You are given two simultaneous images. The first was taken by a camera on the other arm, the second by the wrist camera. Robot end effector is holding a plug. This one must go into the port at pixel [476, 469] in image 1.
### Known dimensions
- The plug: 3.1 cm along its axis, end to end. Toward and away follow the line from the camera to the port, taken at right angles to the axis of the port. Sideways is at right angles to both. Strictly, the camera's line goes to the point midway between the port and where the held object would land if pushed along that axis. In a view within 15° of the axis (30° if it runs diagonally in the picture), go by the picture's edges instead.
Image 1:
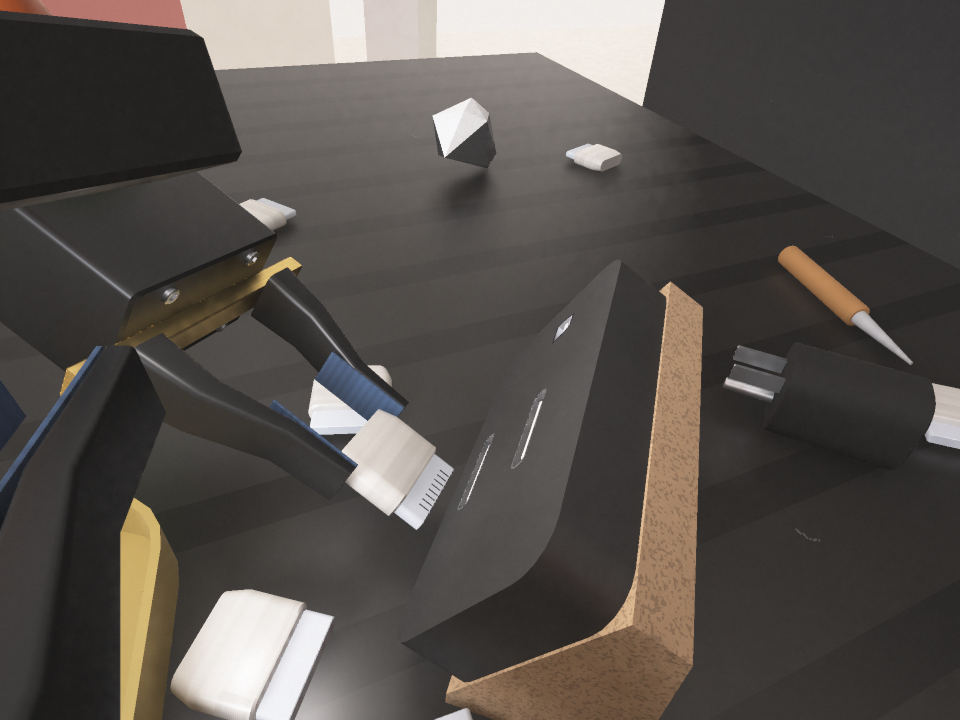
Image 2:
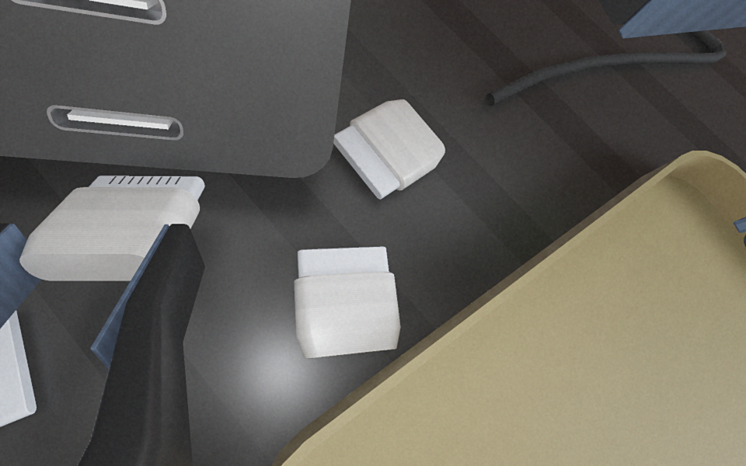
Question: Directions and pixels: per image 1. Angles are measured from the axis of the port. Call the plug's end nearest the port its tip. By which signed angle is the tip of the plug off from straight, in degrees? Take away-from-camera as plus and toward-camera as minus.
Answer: -6.0°
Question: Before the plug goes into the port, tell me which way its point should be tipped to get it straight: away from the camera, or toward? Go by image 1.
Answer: Away
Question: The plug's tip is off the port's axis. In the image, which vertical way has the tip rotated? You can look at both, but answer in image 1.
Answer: Down
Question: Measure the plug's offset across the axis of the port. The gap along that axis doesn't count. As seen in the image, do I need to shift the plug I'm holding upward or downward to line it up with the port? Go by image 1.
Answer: upward
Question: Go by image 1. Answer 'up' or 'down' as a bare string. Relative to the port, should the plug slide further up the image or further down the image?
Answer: up
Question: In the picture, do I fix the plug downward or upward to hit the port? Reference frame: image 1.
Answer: Fix it upward in the picture.
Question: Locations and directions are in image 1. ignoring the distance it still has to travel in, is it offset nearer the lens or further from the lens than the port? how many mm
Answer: further from the lens, 7.6 mm
